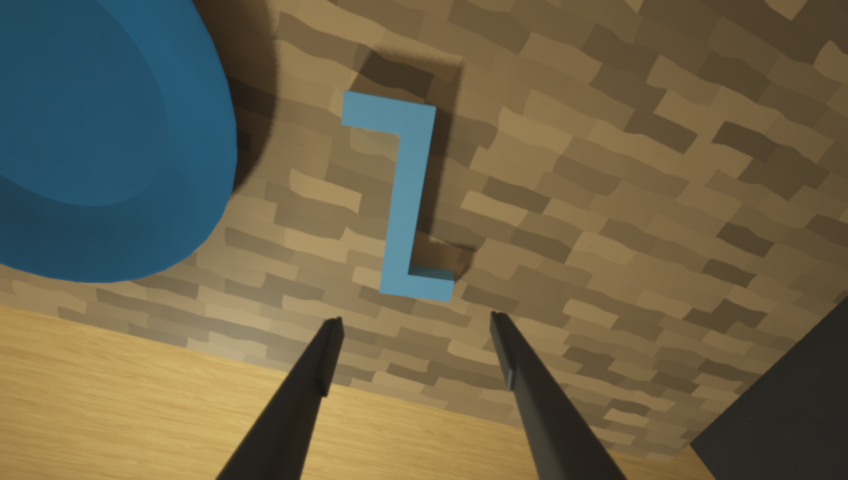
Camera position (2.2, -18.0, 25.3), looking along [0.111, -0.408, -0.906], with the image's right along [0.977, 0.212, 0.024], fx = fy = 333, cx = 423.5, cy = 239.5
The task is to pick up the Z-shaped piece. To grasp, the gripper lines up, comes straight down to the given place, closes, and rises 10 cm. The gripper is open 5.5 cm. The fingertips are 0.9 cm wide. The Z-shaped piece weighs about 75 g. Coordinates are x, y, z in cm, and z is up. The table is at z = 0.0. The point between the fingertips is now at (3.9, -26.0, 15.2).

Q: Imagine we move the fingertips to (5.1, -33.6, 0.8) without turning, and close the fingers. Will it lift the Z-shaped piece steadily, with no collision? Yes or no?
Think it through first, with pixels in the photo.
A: Open fingertips: (380, 287) and (443, 285)
Their height above the table: 0.8 cm
Way in: a finger hits the Z-shaped piece at (446, 287).
Answer: No
